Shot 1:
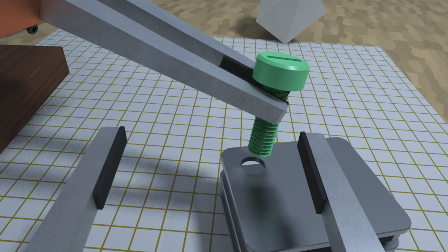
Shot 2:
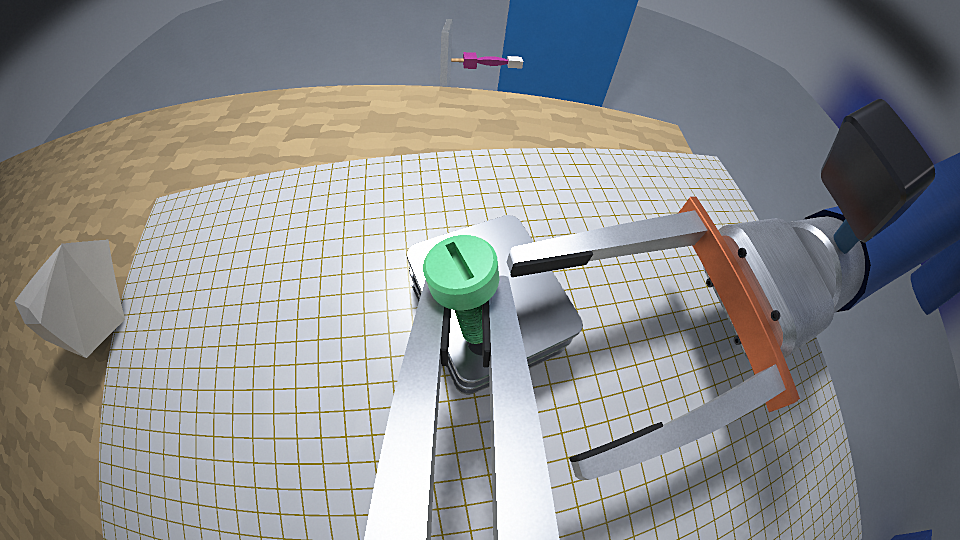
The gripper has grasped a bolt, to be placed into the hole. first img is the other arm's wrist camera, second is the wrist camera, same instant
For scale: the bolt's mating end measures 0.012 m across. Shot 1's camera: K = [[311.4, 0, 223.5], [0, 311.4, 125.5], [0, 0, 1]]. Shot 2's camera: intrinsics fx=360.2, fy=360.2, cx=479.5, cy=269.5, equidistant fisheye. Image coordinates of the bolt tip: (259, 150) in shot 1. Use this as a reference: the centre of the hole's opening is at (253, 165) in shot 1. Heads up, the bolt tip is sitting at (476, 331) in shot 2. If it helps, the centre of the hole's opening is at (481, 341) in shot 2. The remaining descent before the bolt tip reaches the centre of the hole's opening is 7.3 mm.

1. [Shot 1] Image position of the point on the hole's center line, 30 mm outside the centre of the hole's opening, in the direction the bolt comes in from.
(259, 115)
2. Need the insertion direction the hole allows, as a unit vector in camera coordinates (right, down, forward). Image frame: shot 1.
[-0.04, 0.80, 0.59]
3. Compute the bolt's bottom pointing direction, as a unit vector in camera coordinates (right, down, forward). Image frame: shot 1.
[-0.18, 0.87, 0.45]
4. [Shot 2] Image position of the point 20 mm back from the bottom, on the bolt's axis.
(470, 305)
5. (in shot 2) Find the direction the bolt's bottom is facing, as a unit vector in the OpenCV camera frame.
[0.10, 0.60, 0.80]
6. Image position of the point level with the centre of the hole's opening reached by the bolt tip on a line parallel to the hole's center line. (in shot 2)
(475, 337)
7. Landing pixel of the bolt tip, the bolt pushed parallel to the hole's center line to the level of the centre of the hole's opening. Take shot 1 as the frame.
(257, 161)
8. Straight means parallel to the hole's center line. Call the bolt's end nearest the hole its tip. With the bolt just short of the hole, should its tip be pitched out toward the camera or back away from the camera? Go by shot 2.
Back away from the camera
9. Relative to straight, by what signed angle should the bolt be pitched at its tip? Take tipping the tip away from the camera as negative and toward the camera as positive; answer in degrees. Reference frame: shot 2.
-3°
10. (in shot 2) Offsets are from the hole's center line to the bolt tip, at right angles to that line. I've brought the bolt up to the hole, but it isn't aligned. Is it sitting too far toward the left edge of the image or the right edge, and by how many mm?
The left edge, 3.2 mm
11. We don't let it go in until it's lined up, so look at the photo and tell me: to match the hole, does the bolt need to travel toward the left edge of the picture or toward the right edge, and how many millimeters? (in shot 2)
Toward the right edge, 3.2 mm
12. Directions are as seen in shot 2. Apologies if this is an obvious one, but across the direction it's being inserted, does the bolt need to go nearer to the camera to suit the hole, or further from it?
nearer
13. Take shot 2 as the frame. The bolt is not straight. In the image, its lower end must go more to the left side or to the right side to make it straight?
left
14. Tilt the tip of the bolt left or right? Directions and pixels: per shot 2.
Left
